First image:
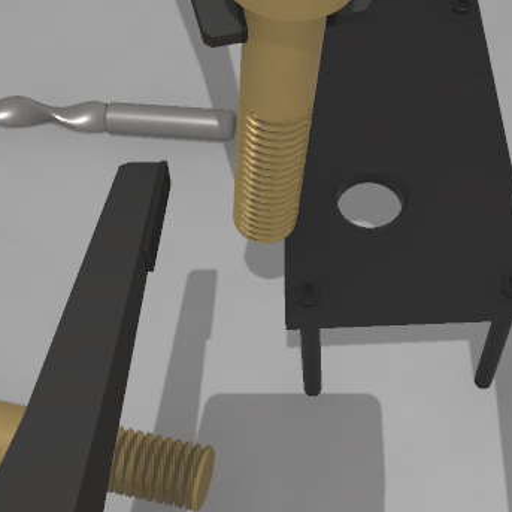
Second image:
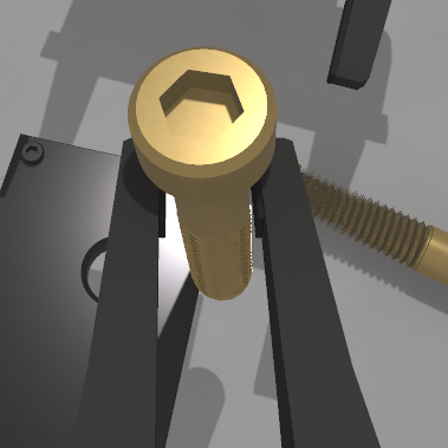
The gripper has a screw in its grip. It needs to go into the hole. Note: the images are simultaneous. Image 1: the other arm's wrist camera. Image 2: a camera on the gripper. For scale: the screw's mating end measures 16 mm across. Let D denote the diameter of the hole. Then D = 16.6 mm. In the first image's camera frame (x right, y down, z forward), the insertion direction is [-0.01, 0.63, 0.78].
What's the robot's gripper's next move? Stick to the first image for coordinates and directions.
Swing the screw's tail end 7° left, pivoting on its leading end. Move the screw 0.026 m right and 0.006 m to the far side. Then slide it straight in.
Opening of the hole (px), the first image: (370, 196)
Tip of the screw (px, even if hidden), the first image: (264, 217)
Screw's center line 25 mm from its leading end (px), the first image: (271, 155)
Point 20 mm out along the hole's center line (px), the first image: (372, 148)
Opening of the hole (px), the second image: (118, 271)
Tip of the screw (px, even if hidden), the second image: (221, 271)
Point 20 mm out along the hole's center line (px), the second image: (115, 246)
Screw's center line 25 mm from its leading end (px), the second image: (217, 238)
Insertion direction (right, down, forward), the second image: [-0.02, 0.49, 0.87]
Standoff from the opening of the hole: 0.001 m
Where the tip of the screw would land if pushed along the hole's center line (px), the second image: (221, 272)
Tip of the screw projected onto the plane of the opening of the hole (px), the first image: (265, 219)
